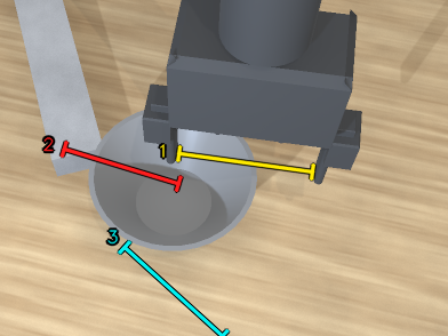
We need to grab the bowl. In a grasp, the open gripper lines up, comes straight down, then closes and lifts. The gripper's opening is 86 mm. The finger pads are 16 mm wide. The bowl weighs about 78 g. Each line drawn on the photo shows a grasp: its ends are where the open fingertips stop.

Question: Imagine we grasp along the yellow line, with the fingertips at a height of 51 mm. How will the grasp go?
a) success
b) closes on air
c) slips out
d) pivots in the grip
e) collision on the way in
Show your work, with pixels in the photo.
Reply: Open fingertips: (179, 153) and (312, 171)
Way in: clear.
Between the pads: nothing. They close 10 mm short of it.
Answer: b
